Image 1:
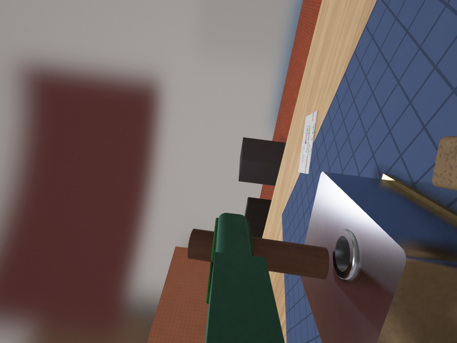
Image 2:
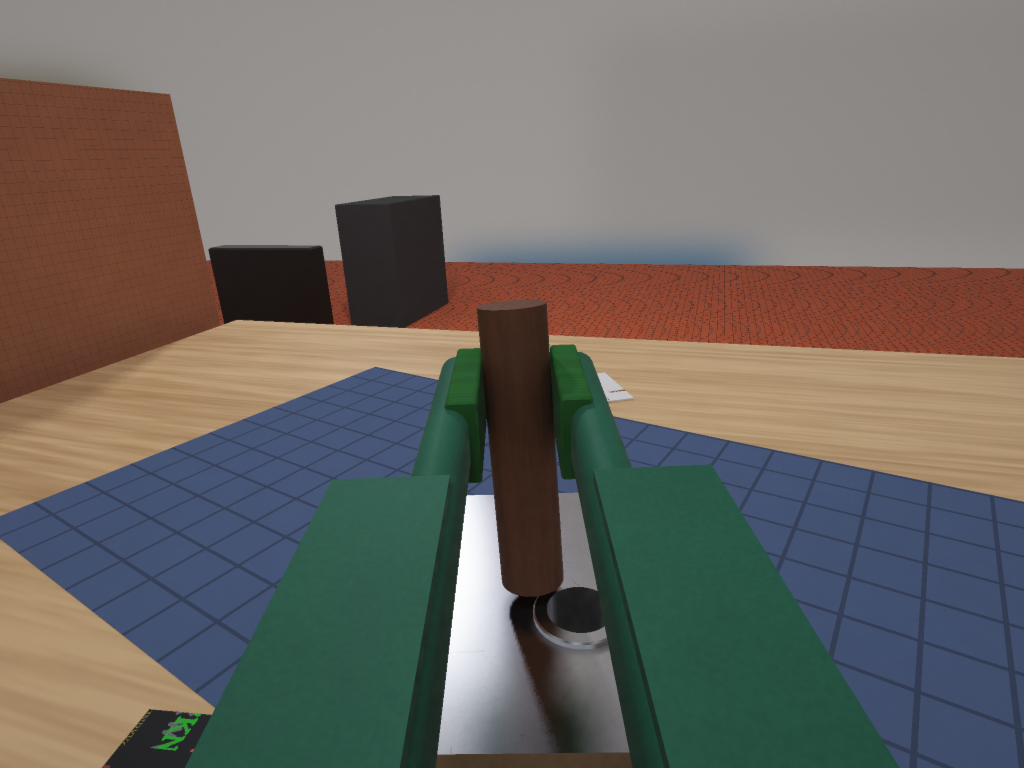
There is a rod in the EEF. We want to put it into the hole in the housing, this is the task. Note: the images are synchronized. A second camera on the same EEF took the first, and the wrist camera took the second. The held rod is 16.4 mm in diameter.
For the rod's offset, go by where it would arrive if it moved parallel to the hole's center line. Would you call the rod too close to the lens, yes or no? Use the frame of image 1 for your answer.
No
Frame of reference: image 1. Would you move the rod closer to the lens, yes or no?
Yes
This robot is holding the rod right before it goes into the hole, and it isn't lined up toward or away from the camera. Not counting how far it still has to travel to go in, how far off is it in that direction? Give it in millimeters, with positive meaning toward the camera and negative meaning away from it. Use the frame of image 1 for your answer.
-12.9 mm
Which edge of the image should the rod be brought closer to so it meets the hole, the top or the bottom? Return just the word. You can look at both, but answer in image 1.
top
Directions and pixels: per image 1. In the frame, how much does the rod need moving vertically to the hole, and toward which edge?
5.9 mm, toward the top edge
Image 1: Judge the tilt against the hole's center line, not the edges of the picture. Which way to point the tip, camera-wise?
Away from the camera.
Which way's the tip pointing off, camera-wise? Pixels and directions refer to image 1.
Toward the camera.
